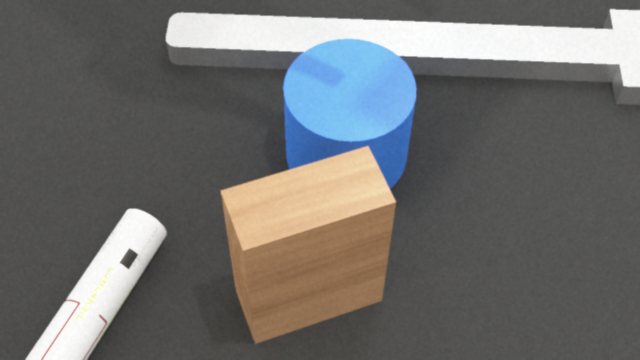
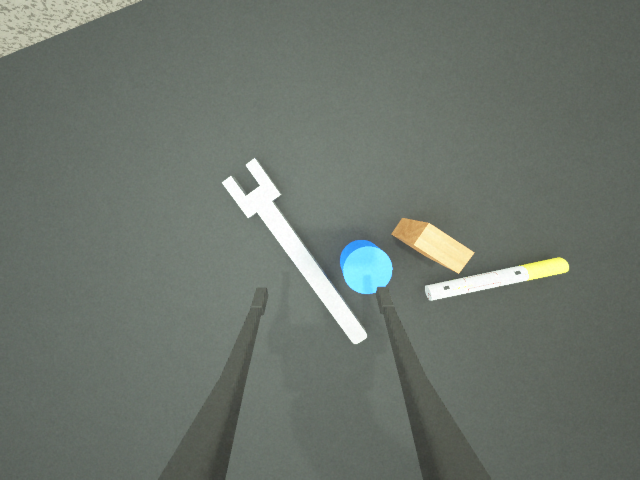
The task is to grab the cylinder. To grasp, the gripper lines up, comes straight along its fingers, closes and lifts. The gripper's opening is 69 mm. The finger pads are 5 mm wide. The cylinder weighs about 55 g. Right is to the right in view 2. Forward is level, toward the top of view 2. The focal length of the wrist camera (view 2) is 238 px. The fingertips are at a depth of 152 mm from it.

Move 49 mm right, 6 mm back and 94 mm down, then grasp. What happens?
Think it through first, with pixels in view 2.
Open fingertips: (335, 262) and (402, 262)
Their height above the table: 12 mm
Way in: clear.
The fingers overlap it by 30 mm from their tips.
Width at the pads: 45 mm
Once gripped, the pads press on it head-on.
Weight: about 55 g
Center of mass: (364, 265)
The pads can hold that.
Answer: It's held firmly, and lifts cleanly.

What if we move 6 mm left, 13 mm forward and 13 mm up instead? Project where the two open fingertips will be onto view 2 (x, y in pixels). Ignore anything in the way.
(251, 278) and (371, 277)

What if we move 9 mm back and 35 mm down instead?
(278, 285) and (365, 285)

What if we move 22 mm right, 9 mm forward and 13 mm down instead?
(303, 271) and (403, 270)

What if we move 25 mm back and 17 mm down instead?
(274, 315) and (369, 314)
